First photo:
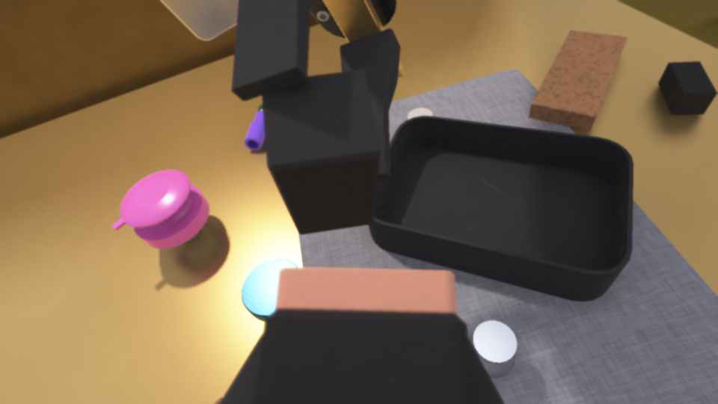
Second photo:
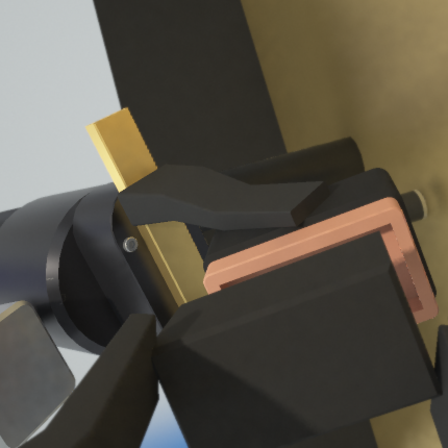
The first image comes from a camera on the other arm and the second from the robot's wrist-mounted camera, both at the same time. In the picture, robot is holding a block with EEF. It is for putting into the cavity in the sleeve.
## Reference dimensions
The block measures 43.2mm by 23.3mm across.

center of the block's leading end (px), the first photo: (332, 203)
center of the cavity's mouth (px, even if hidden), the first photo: (365, 292)
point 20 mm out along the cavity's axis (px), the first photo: (367, 214)
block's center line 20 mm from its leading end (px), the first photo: (322, 136)
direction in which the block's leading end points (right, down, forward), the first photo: [0.16, 0.91, -0.38]
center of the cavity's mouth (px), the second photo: (321, 297)
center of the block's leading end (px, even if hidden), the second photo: (300, 318)
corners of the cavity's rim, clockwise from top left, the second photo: (218, 285), (390, 223), (423, 309), (258, 365)
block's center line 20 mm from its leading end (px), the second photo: (292, 365)
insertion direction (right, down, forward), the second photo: [0.02, -0.28, 0.96]
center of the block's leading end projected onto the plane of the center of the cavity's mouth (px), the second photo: (299, 269)
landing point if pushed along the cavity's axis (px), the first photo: (326, 290)
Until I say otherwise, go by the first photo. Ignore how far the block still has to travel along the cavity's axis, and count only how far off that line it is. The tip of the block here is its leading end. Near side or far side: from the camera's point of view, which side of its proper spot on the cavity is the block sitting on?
Near side
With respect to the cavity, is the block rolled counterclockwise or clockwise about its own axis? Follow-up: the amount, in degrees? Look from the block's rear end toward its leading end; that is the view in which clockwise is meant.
counterclockwise, 1°
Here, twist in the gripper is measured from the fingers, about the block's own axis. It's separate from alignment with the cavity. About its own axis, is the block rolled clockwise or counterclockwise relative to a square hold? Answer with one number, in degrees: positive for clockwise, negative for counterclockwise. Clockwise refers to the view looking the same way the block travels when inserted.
-24
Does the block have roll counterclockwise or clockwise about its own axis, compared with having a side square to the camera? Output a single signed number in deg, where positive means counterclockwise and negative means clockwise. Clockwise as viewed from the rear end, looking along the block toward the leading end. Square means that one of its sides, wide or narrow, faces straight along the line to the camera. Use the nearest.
-1
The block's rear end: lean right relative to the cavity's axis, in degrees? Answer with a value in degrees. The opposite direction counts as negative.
-10
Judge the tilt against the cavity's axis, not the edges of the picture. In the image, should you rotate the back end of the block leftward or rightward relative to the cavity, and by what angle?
Rightward, 10°
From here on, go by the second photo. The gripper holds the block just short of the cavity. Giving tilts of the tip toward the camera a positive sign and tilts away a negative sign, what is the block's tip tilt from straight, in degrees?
-10°
